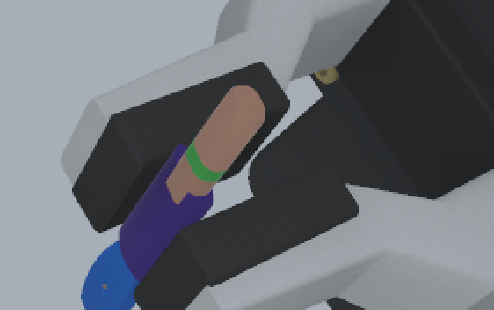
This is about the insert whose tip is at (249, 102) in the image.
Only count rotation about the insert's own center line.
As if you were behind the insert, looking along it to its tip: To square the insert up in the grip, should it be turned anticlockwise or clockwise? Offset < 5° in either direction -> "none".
Clockwise
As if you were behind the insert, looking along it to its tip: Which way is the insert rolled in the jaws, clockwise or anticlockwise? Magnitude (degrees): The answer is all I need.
9.6° anticlockwise
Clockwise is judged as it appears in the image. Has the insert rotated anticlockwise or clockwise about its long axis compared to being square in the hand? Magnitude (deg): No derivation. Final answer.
9.6° clockwise
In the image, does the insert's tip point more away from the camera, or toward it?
Toward
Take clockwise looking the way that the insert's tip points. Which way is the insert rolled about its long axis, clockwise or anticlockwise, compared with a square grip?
Anticlockwise
